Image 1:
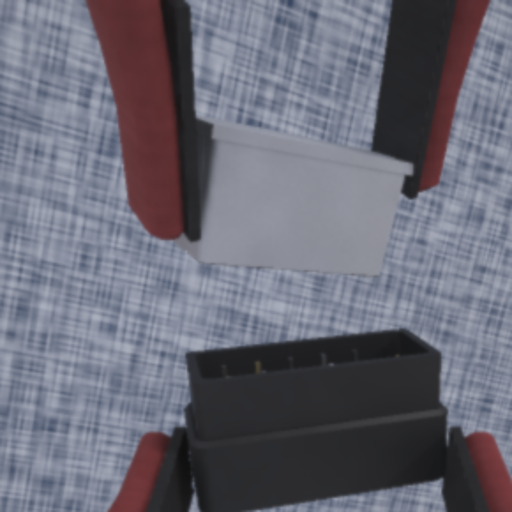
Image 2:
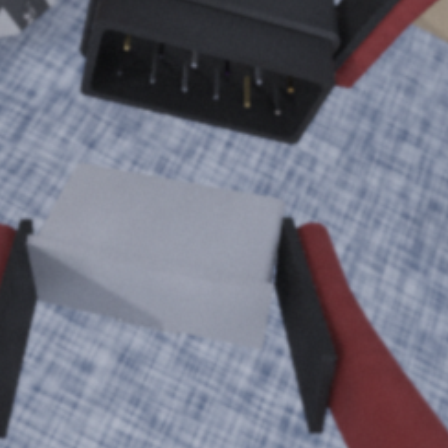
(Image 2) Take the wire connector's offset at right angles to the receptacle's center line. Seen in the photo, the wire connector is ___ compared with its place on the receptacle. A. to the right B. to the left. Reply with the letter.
B
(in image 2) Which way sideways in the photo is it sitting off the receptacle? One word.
left
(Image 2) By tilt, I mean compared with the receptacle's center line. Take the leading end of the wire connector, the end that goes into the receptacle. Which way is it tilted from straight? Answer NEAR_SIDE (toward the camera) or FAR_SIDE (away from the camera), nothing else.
FAR_SIDE
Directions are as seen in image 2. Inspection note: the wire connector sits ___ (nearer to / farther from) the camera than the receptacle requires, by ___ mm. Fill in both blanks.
Farther from, 18.0 mm
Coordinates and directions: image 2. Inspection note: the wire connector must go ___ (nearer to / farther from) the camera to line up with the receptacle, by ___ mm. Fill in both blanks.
Nearer to, 18.0 mm
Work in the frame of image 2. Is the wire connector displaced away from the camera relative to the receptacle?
Yes
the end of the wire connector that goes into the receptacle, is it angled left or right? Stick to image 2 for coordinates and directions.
right
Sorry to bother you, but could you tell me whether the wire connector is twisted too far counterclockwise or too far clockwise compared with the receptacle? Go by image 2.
Counterclockwise
